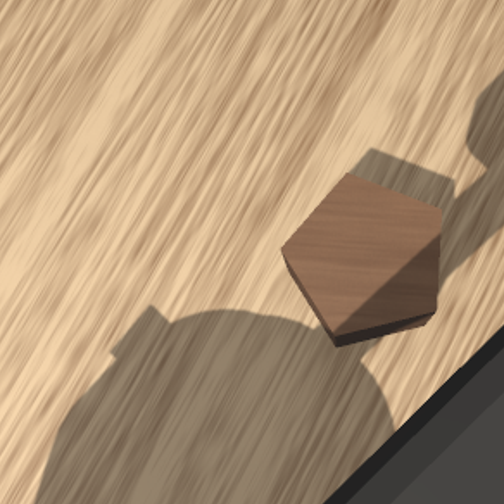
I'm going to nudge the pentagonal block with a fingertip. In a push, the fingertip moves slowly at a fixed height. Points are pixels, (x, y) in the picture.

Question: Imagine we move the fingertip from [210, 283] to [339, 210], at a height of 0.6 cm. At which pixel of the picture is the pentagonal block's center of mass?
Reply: [366, 266]

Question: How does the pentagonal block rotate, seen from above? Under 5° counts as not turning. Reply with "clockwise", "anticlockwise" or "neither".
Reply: clockwise
